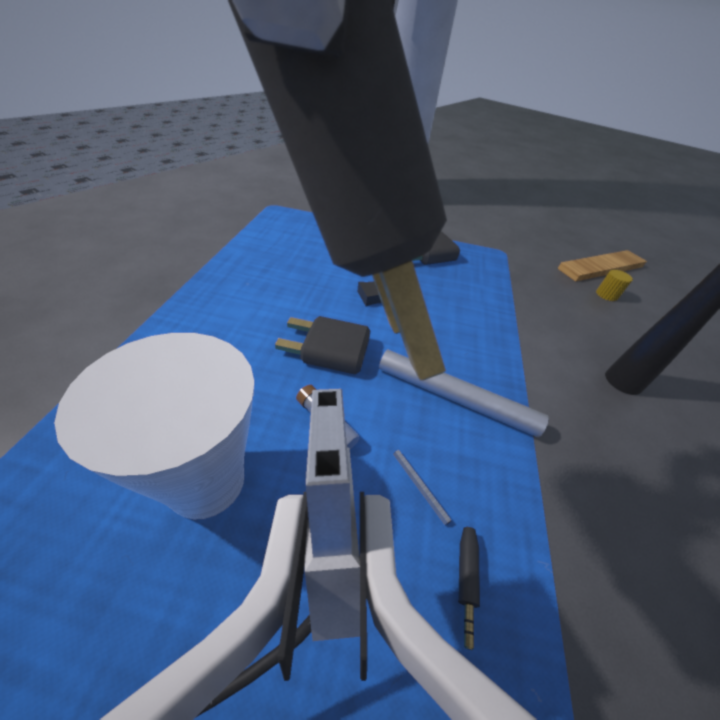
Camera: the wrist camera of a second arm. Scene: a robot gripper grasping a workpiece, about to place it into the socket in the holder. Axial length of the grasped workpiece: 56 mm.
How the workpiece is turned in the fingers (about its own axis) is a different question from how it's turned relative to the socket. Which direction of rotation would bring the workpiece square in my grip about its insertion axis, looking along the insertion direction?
Clockwise

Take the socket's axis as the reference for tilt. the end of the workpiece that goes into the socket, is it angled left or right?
right

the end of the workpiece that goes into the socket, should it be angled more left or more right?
left

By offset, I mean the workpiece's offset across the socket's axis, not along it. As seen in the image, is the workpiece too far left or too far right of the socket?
Too far right

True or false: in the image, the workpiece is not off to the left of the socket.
True

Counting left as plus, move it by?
16 mm
